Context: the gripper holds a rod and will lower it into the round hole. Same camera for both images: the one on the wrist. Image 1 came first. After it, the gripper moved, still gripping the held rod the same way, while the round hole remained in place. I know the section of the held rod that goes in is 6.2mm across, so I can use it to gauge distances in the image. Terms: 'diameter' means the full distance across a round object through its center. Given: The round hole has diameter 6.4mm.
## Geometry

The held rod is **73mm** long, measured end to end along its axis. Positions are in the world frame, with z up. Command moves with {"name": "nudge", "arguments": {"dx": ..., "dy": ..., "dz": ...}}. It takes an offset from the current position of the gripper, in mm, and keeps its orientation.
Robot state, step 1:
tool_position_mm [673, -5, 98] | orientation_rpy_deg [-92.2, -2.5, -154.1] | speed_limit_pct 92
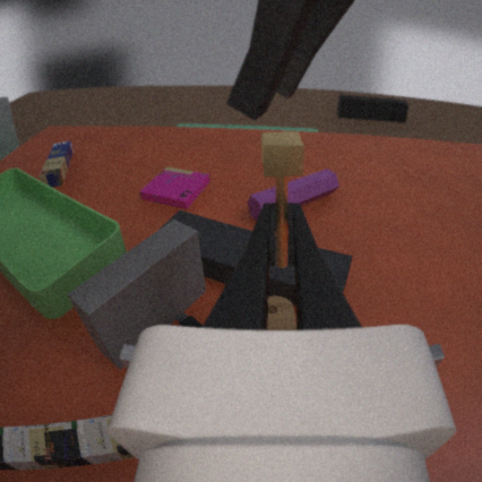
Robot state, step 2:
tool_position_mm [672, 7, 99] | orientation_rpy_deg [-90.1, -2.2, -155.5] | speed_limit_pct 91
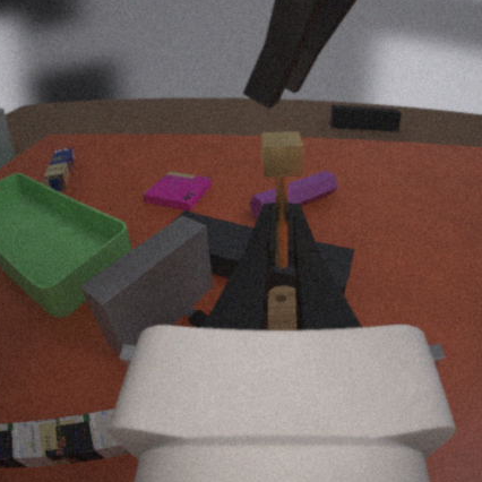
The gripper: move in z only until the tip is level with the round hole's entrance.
{"name": "nudge", "arguments": {"dx": 0, "dy": 0, "dz": -28}}
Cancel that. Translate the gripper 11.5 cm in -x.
{"name": "nudge", "arguments": {"dx": -115, "dy": 0, "dz": 0}}
